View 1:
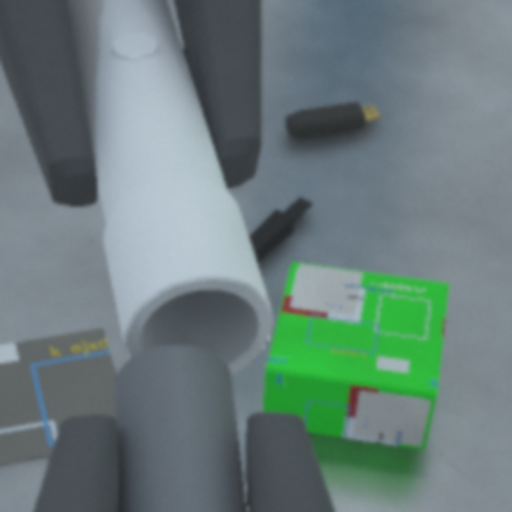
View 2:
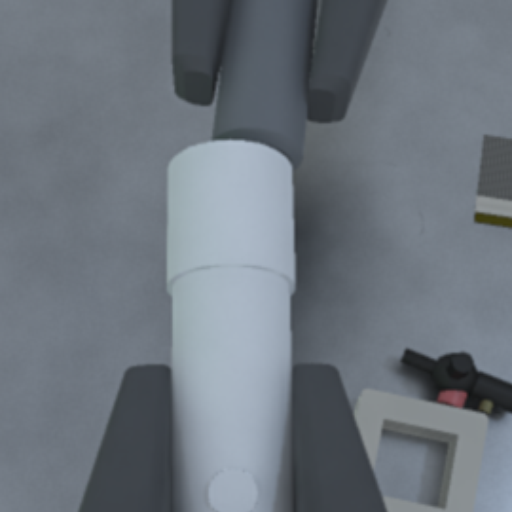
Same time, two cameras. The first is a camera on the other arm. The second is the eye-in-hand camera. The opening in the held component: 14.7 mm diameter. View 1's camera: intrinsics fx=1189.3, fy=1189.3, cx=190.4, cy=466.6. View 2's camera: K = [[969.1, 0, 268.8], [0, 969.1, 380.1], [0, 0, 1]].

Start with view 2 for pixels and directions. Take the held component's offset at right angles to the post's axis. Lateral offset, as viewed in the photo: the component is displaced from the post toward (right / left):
Left

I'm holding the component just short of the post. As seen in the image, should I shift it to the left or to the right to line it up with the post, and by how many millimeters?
To the right, 3.7 mm

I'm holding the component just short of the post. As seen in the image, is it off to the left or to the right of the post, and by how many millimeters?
To the left, 3.7 mm

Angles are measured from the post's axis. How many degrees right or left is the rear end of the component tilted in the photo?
7° right.

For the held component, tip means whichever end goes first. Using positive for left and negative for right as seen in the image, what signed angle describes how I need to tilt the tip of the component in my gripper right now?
-7°

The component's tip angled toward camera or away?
toward

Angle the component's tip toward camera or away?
away

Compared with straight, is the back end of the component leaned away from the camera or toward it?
Away from the camera

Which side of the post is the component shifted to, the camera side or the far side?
The camera side, 2.9 mm.

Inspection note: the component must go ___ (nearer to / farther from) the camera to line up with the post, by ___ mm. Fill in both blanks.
Farther from, 2.9 mm
